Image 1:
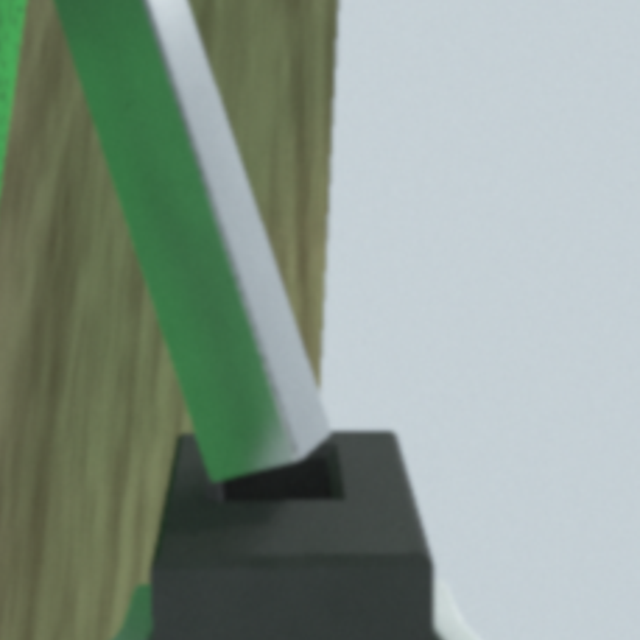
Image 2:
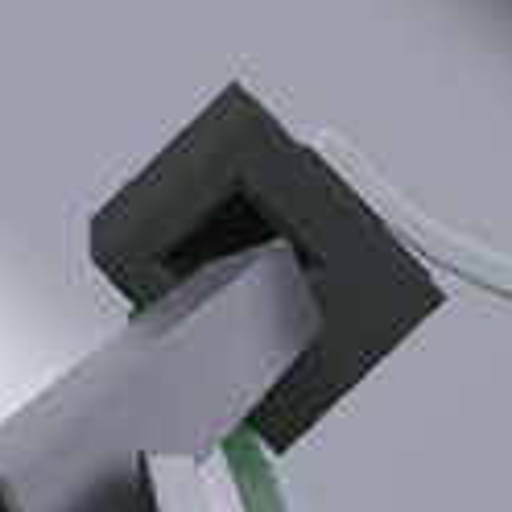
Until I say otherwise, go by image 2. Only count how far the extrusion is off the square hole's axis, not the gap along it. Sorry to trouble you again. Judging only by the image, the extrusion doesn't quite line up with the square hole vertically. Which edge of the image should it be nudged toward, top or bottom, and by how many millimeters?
Top, 3.8 mm
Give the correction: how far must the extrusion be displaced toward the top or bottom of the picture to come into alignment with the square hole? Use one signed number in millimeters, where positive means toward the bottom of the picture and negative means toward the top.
-3.8 mm
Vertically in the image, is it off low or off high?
Low
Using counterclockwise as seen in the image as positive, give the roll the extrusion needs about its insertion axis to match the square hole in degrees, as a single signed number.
20.3
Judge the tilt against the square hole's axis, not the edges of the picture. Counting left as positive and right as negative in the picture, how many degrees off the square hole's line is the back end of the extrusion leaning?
22.0°
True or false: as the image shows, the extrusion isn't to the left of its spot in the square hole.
True
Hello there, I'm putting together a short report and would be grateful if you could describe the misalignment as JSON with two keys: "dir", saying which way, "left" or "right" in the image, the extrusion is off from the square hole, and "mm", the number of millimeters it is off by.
{"dir": "right", "mm": 3.4}
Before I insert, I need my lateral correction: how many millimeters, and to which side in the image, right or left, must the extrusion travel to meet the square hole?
3.4 mm, left
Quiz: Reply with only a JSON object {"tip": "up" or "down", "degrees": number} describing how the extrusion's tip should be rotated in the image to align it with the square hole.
{"tip": "down", "degrees": 2.7}
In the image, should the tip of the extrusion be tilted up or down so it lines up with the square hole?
down
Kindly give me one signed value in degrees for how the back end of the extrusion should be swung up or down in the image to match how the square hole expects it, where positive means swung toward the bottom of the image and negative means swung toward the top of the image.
-2.7°
